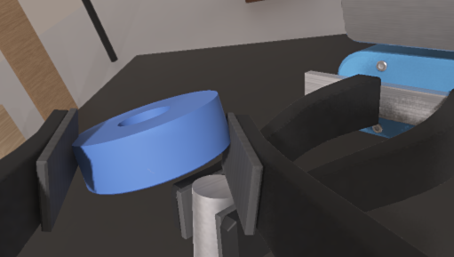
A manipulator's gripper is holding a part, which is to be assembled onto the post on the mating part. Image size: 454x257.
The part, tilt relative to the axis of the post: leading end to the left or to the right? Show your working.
Leading end at (159, 159)
10 mm back along its center line: (147, 125)
If it were straight, that would be at (157, 125)
The difference has a component of 10.4 px to the left
At about 3.69 px/mm, that's 10.4 / 3.69 = 2.8 mm
Its rear end leans asin(2.8 / 10) = 16° that way, so its leading end points to the right
=> right

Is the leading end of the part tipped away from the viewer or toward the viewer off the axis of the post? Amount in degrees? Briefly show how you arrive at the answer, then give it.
Leading end at (159, 159)
10 mm back along its center line: (147, 125)
If it were straight, that would be at (157, 125)
The difference has a component of 1.3 px away from the viewer
At about 1.21 px/mm, that's 1.3 / 1.21 = 1.1 mm
Its rear end leans asin(1.1 / 10) = 6° that way, so its leading end points toward the viewer
=> toward, 6 degrees

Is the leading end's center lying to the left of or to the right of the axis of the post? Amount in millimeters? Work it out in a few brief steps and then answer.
Leading end at (159, 159), post at (217, 186)
Gap along the axis ≈ 9.2 mm
Pushed straight on, it lands at (160, 189)
Its miss has a component of 57.2 px to the left
Scale that way ≈ 3.53 px/mm
Offset = 57.2 / 3.53 = 16.2 mm
=> left, 16.2 mm

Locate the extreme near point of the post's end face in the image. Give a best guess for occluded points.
(220, 198)

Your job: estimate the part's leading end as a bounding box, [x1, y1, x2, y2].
[87, 131, 231, 194]

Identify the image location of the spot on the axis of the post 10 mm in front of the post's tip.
(217, 153)

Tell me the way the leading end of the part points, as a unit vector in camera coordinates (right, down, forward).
[0.32, 0.93, 0.17]

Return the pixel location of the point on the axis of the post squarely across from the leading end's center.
(217, 156)

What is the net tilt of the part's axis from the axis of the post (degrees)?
18 degrees
